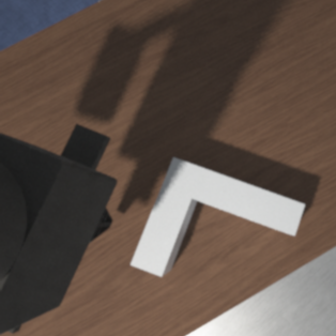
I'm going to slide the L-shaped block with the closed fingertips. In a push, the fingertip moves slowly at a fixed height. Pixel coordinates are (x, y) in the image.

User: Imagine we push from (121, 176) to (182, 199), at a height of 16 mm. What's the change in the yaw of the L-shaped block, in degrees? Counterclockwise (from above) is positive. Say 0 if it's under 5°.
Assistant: 0
